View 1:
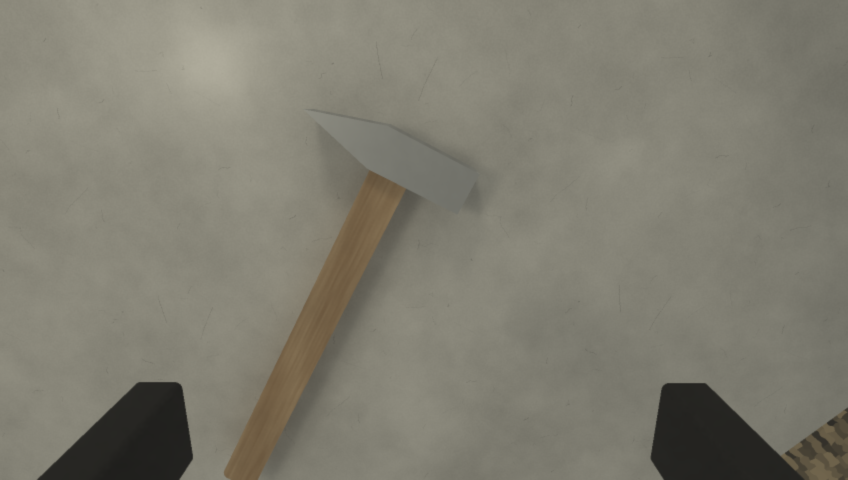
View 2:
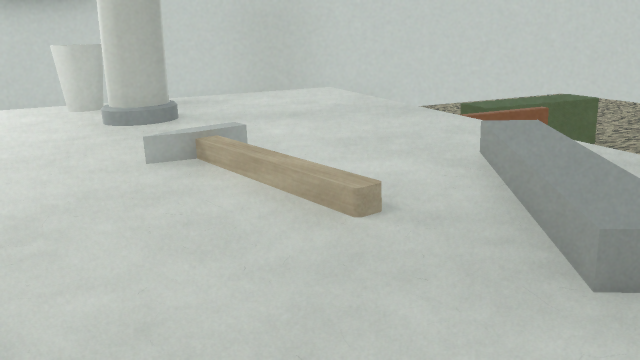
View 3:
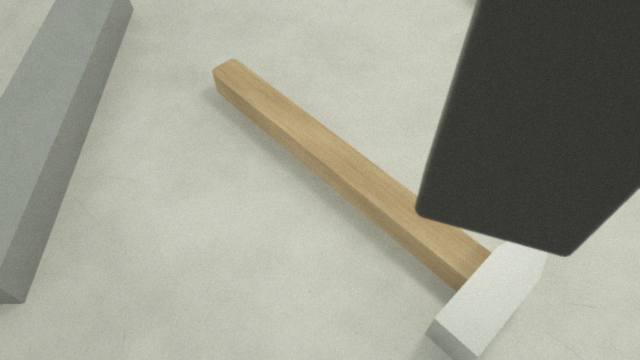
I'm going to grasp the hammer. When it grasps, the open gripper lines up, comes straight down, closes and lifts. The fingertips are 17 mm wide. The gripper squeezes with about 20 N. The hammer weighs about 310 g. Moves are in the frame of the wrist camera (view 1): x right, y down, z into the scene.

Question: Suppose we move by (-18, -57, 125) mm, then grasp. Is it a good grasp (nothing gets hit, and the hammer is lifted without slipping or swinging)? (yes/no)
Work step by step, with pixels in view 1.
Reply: Open fingertips: (280, 201) and (488, 202)
Their height above the table: 26 mm
Way in: clear.
Between the pads: nothing. They close 4 mm short of it.
Answer: no

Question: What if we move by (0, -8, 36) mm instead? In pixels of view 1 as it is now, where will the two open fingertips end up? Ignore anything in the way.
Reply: (250, 346) and (594, 346)

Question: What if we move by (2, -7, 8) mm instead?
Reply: (214, 377) and (645, 378)

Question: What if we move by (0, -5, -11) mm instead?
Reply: (160, 416) and (682, 417)

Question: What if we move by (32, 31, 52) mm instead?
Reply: (369, 455) and (675, 455)

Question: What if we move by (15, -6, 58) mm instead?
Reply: (319, 337) and (613, 337)

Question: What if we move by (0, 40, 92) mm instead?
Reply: (300, 432) and (545, 433)
